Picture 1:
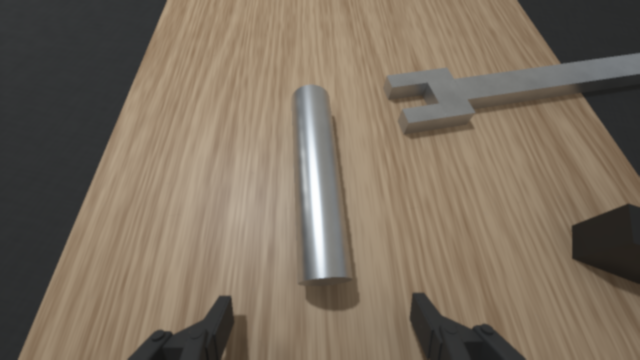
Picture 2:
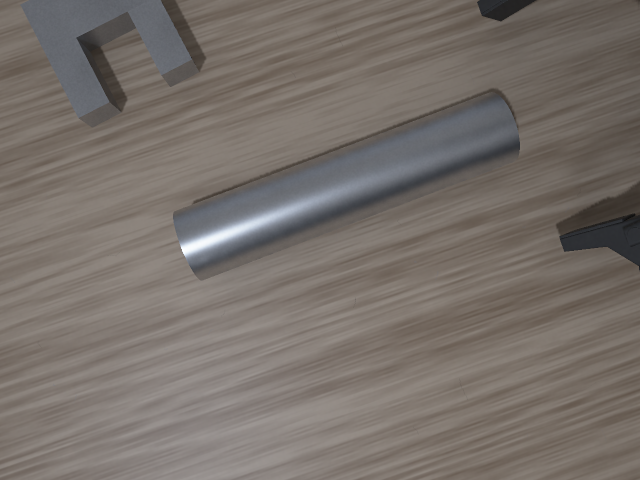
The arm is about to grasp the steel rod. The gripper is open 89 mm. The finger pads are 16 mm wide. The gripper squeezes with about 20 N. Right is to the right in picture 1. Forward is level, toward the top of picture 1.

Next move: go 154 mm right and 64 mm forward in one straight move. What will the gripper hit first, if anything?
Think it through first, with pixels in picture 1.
Path of the gripper's tip: (322, 307) to (569, 194)
Height above the table: 12 mm to 12 mm
After 34 mm, a finger hits the steel rod at (297, 275).
Answer: The steel rod
